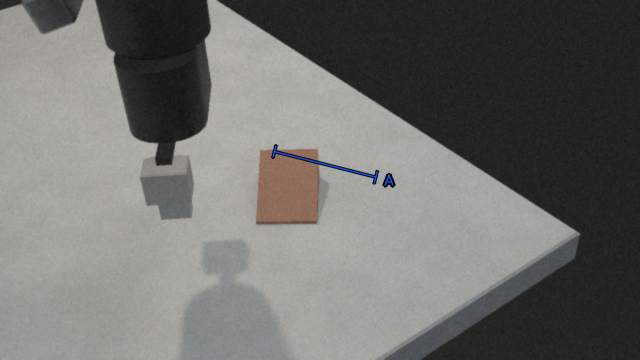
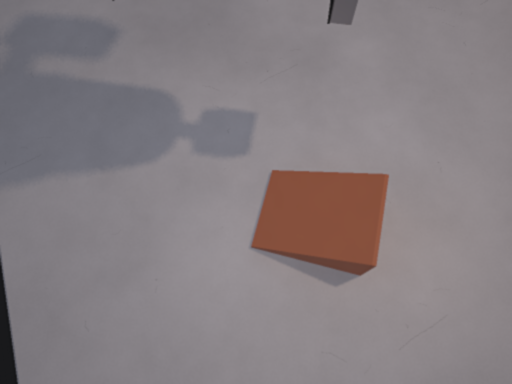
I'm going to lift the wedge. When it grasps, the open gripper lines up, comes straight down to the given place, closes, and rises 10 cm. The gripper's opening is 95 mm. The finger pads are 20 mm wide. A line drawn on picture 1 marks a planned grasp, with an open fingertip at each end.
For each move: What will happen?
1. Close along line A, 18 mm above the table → It slips out as the fingers close.
